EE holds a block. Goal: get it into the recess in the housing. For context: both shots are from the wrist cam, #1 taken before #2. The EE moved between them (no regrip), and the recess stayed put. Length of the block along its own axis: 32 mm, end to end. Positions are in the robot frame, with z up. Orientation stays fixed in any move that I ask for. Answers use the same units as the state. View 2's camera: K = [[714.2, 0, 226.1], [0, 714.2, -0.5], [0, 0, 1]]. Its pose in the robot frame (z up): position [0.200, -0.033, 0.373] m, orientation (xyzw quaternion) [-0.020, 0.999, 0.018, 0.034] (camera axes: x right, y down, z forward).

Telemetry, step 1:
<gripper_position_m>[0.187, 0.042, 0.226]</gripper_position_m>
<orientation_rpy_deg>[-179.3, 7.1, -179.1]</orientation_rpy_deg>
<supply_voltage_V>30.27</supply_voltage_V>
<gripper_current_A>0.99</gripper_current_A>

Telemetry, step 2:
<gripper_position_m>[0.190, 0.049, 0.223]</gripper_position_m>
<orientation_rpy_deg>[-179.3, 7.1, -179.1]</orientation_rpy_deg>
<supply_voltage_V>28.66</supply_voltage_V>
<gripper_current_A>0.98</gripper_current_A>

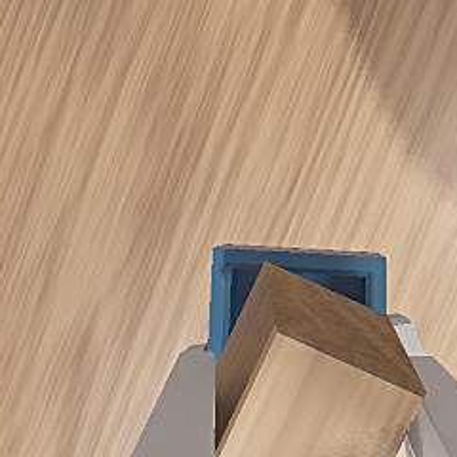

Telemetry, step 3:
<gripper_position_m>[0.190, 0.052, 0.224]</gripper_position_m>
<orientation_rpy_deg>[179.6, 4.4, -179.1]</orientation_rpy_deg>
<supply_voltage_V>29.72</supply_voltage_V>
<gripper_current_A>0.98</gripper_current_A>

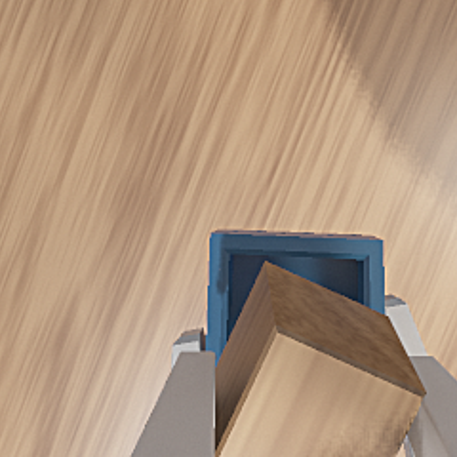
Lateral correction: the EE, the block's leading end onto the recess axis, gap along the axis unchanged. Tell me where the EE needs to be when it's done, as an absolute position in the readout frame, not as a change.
[0.191, 0.049, 0.223]

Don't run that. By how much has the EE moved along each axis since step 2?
[0.000, 0.003, 0.001]

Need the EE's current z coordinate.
0.224
